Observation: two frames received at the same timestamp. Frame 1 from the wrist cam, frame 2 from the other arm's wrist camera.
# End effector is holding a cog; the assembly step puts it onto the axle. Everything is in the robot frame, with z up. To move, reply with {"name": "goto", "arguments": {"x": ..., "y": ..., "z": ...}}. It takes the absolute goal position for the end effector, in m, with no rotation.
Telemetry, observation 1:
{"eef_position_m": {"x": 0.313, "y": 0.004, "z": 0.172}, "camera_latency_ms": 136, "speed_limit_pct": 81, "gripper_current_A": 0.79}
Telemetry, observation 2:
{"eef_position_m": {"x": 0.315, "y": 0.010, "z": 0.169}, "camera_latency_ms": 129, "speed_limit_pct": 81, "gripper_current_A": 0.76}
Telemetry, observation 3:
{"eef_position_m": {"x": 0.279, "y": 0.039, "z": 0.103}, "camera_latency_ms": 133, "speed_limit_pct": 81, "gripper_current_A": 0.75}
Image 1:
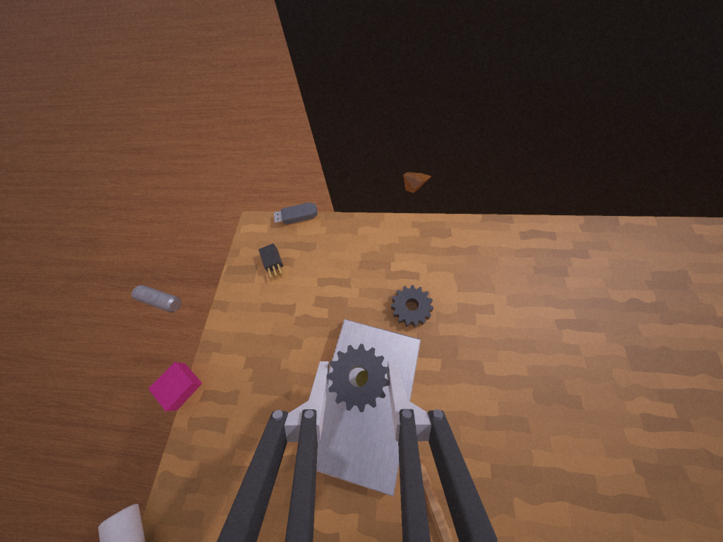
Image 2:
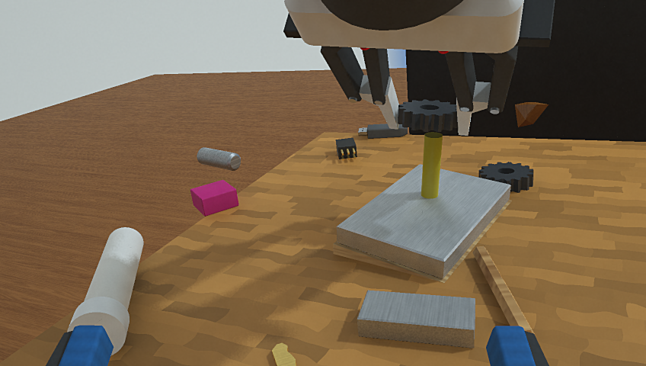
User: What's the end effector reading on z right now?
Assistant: 0.103
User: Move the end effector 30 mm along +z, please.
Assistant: {"name": "goto", "arguments": {"x": 0.279, "y": 0.039, "z": 0.133}}
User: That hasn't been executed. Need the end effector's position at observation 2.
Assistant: {"x": 0.315, "y": 0.010, "z": 0.169}
